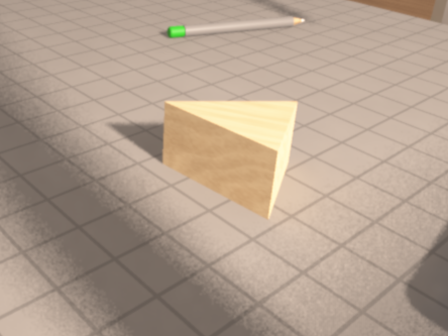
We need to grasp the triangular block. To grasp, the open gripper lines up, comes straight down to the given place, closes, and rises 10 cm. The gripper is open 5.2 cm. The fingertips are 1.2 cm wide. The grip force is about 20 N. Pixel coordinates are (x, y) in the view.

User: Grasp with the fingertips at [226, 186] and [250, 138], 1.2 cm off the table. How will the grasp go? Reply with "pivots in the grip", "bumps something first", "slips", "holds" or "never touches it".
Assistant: holds
